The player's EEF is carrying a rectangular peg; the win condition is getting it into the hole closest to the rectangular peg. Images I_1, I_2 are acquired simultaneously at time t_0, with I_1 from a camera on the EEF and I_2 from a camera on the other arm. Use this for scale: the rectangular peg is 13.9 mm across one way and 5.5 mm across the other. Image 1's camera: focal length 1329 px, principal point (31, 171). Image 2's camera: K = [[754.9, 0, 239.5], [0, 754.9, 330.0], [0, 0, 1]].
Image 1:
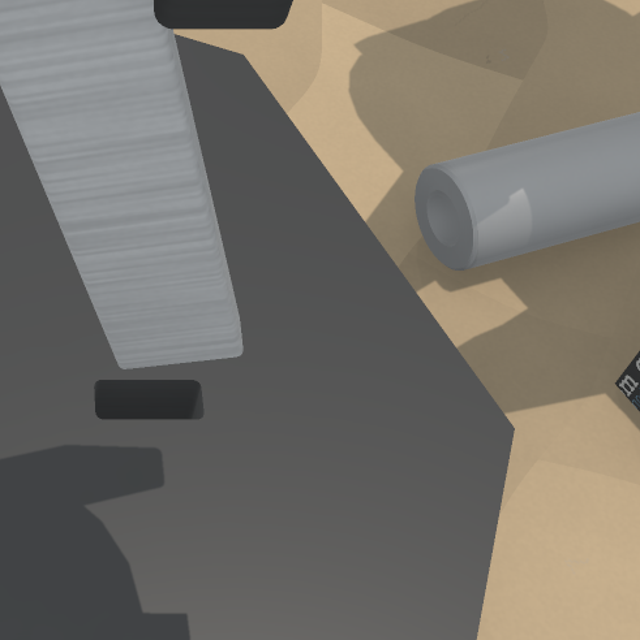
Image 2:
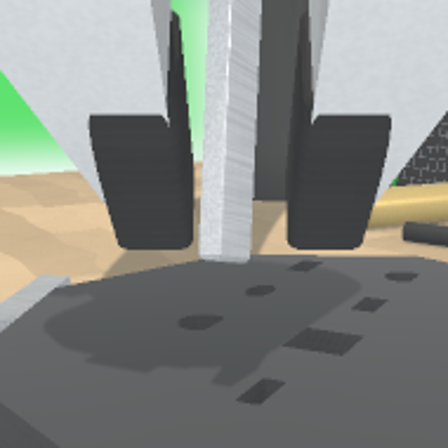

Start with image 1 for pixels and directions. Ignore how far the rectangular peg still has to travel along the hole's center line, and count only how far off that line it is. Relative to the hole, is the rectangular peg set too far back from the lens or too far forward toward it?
Too far forward toward the lens, 8.4 mm.
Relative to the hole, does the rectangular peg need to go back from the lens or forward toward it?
Back from the lens, 8.4 mm.
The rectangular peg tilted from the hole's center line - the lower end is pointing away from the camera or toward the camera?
away
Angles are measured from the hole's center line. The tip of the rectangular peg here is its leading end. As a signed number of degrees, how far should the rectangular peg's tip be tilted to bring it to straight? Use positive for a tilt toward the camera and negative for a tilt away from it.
+8.7°
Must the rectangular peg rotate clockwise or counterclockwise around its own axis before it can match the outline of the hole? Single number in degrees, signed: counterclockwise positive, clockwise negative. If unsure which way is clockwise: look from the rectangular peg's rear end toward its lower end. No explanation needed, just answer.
1.0
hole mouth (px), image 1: (148, 399)
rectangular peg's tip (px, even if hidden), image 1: (180, 344)
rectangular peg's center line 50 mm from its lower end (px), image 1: (93, 76)
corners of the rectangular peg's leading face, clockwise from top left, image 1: (125, 335), (232, 323), (235, 353), (127, 365)
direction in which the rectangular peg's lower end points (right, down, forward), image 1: [0.23, 0.54, 0.81]
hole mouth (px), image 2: (261, 391)
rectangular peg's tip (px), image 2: (224, 261)
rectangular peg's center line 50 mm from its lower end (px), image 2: (235, 22)
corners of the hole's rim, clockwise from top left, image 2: (234, 400), (263, 377), (287, 382), (259, 405)
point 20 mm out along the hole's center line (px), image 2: (261, 303)
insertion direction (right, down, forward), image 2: [0.01, 0.95, 0.32]
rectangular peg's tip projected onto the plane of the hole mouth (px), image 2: (227, 384)
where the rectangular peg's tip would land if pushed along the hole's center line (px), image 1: (152, 459)
